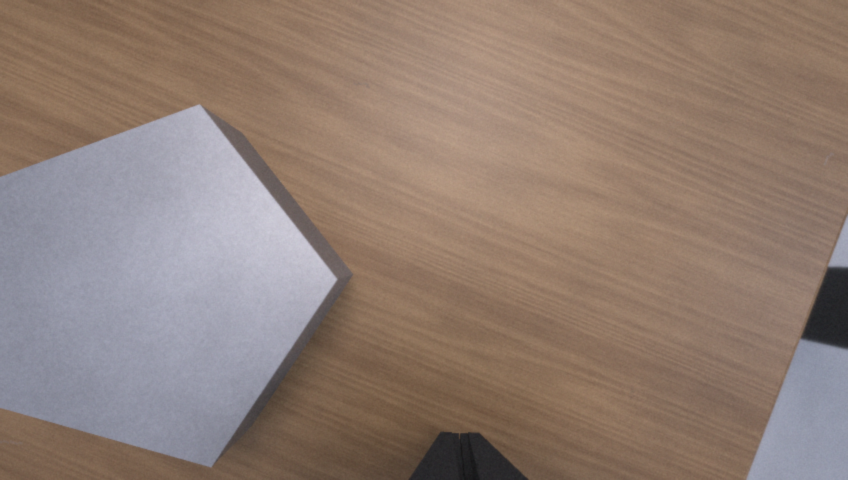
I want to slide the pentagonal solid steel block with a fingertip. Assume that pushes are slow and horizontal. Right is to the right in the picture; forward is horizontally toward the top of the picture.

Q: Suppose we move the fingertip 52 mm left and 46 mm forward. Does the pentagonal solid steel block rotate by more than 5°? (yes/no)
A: yes
